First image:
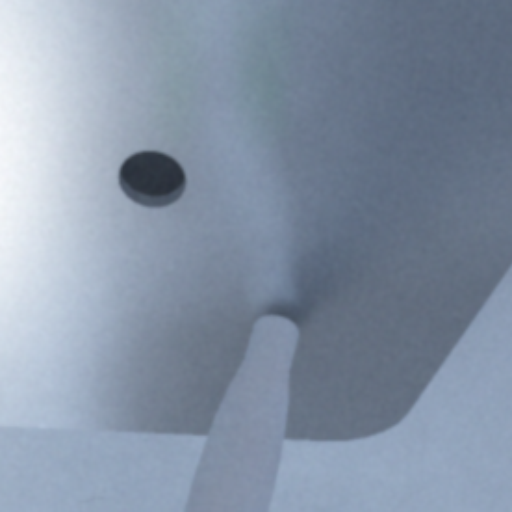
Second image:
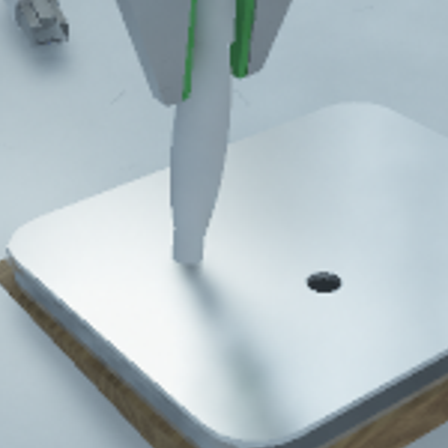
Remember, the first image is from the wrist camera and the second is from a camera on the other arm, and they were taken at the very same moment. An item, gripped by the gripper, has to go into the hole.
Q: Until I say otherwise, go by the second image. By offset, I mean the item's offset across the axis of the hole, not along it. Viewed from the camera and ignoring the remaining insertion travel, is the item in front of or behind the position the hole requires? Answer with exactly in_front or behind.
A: behind
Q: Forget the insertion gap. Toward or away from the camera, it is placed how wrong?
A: Too far away from the camera
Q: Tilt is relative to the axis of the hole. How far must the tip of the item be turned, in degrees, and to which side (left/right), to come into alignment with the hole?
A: 7.4 degrees, right
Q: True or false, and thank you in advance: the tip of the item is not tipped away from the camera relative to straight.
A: True
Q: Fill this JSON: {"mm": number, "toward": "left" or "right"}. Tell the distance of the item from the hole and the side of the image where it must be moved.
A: {"mm": 31.1, "toward": "right"}
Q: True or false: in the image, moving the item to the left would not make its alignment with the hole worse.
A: False
